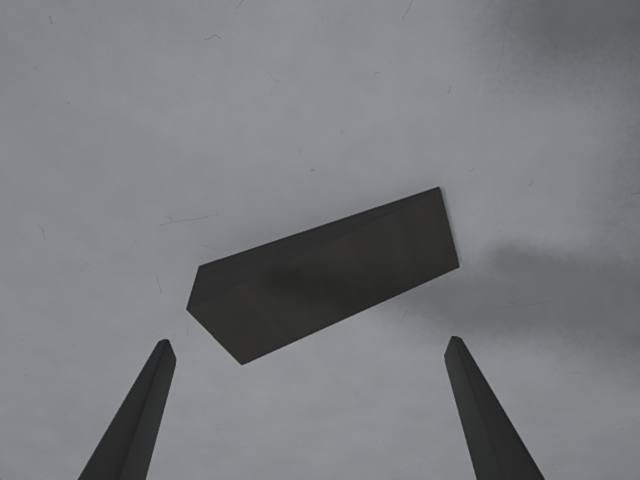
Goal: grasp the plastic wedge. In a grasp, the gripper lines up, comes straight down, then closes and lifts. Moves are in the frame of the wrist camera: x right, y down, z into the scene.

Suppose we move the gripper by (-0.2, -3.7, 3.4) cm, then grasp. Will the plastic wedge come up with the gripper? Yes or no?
No

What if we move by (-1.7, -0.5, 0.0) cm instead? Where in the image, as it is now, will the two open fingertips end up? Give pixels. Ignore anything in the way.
(117, 332) and (392, 329)
